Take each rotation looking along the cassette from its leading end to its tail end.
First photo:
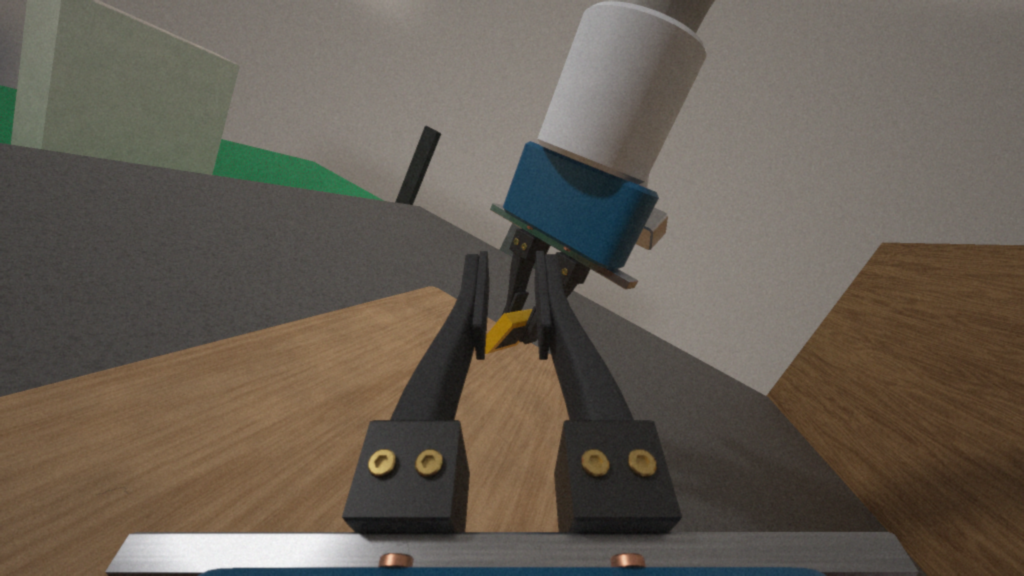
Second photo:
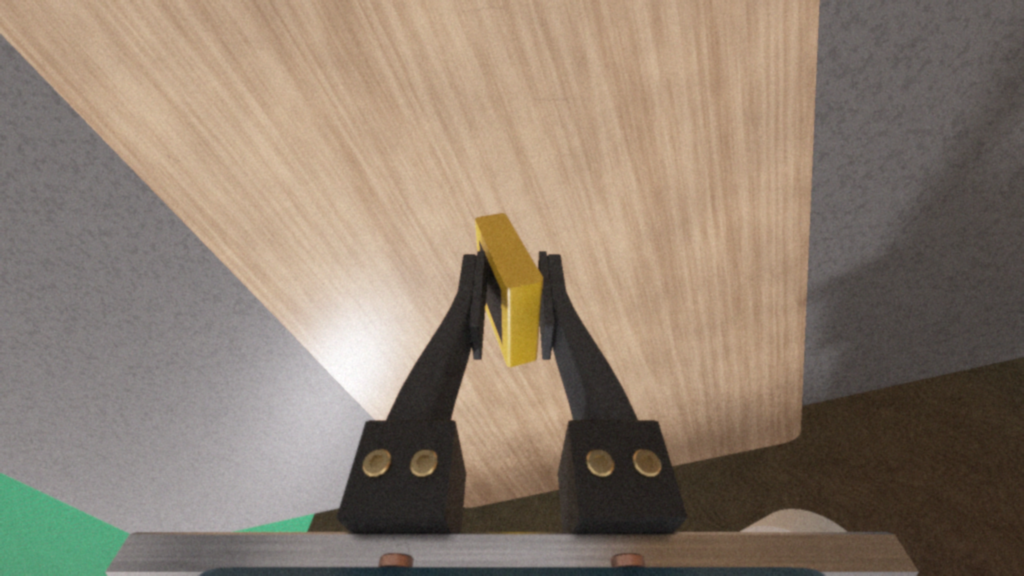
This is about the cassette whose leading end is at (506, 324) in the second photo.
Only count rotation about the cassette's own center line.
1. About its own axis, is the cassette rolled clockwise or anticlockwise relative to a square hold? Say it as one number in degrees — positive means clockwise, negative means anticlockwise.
18
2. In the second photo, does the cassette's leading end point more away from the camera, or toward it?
Away
